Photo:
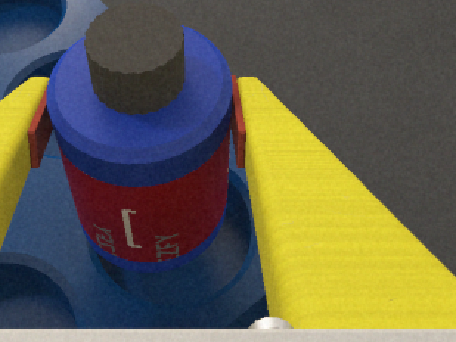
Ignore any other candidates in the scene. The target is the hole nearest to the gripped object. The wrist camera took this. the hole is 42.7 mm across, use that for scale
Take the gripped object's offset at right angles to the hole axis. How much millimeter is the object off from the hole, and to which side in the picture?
5.0 mm to the left
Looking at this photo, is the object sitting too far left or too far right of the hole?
It's sitting too far left.
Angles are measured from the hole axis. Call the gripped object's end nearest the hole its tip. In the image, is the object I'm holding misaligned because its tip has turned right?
Yes
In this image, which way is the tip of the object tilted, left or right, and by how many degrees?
Right, 1.7 degrees
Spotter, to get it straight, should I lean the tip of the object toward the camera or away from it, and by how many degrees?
Toward the camera, 2.1°
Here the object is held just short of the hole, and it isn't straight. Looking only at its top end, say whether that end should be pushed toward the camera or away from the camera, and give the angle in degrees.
Away from the camera, 2.1°
